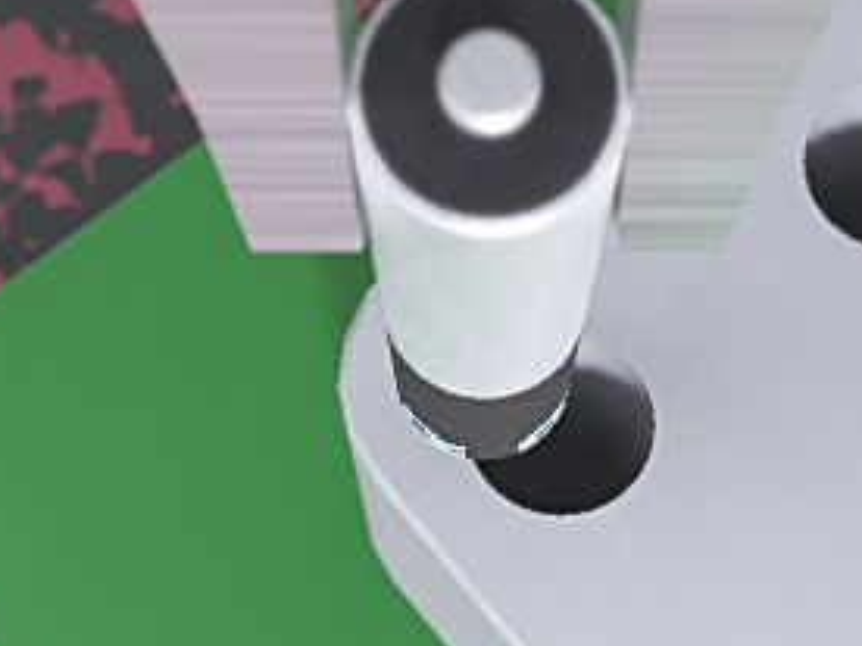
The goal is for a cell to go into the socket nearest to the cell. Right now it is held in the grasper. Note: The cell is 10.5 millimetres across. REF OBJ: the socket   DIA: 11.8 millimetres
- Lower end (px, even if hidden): (482, 375)
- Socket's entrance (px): (560, 424)
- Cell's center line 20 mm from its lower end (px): (484, 280)
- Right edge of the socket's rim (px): (655, 430)
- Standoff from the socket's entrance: 3 mm
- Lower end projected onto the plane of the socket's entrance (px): (482, 390)
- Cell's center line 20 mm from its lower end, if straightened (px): (483, 231)

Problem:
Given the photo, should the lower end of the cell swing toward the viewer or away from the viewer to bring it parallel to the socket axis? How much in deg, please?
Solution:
7° toward

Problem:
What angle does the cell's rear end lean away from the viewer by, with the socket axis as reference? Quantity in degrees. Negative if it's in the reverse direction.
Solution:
-7
